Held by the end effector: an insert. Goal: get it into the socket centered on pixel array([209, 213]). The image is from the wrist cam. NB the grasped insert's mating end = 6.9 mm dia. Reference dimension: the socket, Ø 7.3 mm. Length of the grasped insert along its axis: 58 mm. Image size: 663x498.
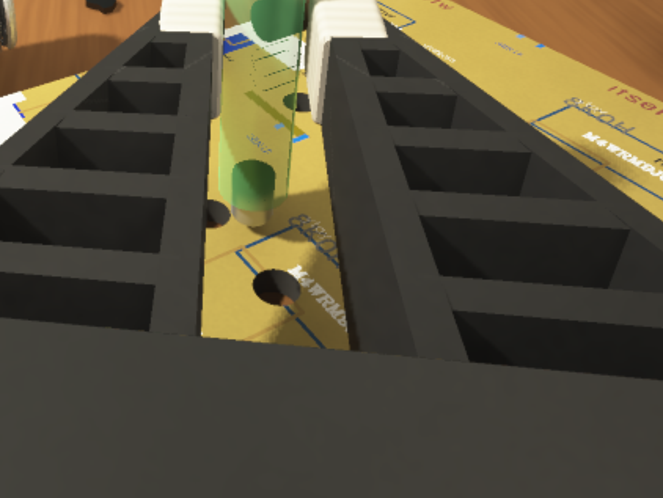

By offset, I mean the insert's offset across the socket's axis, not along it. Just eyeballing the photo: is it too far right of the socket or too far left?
It's too far right.
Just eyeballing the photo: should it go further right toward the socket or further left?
It should go further left.
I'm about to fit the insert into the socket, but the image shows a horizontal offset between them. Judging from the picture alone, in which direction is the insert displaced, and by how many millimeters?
Right, 7.0 mm.
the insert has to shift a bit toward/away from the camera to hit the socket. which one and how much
away, 2.1 mm
